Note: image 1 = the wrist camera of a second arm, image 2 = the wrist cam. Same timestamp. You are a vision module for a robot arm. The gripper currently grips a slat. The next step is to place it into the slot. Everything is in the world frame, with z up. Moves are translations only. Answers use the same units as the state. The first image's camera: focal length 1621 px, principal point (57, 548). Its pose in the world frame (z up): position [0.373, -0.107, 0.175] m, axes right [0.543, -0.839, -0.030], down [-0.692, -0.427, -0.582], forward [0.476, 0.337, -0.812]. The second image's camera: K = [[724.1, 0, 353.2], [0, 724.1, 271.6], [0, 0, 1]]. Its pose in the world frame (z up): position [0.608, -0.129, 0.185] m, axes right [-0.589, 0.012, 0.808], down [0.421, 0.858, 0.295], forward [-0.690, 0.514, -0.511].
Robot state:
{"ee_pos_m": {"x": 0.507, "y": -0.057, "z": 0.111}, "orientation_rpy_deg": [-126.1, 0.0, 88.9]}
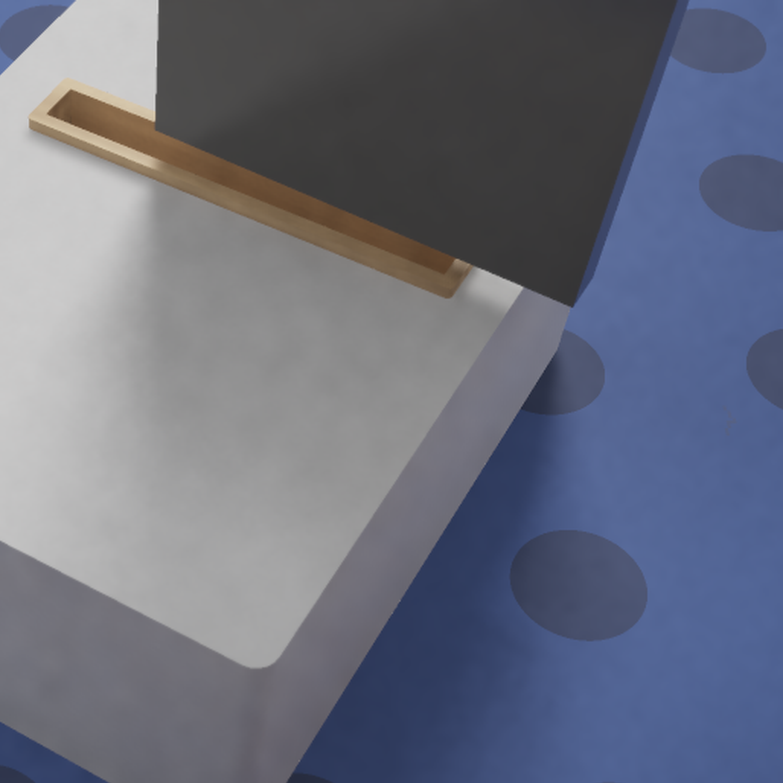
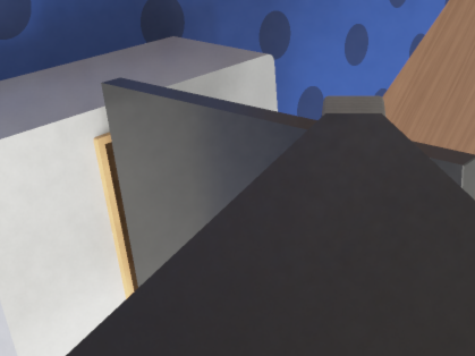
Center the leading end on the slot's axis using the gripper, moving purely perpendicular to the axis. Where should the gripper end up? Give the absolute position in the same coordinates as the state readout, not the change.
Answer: {"x": 0.507, "y": -0.042, "z": 0.111}
